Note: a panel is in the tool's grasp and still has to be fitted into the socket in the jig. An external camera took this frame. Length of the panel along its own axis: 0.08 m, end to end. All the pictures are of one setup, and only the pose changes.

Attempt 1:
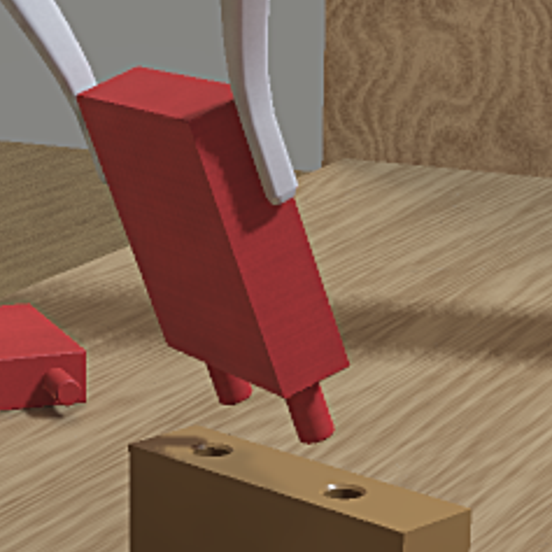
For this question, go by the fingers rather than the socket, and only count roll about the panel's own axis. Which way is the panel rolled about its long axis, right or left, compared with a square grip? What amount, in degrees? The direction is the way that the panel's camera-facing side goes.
left, 9°
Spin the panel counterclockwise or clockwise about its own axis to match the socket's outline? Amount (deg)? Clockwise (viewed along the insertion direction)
counterclockwise, 19°
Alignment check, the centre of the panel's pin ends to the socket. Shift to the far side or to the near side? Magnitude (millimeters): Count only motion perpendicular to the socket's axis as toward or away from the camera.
0 mm
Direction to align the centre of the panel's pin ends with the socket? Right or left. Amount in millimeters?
0 mm
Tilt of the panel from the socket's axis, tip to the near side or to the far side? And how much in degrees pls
far side, 5°
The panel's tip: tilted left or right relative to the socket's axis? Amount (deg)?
right, 19°
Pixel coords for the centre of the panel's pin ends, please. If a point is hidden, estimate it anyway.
[275, 416]
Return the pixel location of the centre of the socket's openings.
[275, 470]
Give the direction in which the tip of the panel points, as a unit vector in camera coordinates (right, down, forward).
[0.33, 0.84, 0.42]
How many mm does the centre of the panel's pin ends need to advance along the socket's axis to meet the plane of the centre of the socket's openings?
13 mm

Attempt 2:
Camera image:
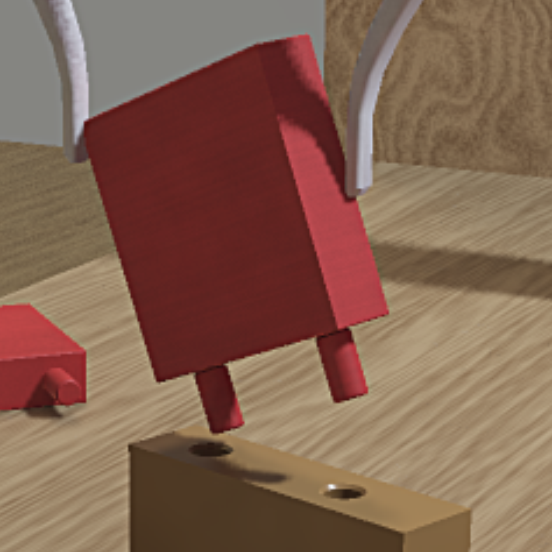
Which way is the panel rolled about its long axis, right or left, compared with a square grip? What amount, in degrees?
left, 15°
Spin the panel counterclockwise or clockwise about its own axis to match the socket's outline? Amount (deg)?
0°
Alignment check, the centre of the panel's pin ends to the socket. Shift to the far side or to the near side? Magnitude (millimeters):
near side, 4 mm
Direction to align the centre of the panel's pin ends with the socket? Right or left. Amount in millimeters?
left, 3 mm
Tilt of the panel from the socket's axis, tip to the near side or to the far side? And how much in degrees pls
near side, 15°
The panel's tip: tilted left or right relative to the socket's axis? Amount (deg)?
right, 17°
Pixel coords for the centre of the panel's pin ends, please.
[288, 415]
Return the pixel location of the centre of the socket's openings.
[275, 470]
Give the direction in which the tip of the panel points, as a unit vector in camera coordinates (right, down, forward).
[0.29, 0.95, 0.11]
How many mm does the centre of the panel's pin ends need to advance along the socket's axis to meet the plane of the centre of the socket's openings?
12 mm
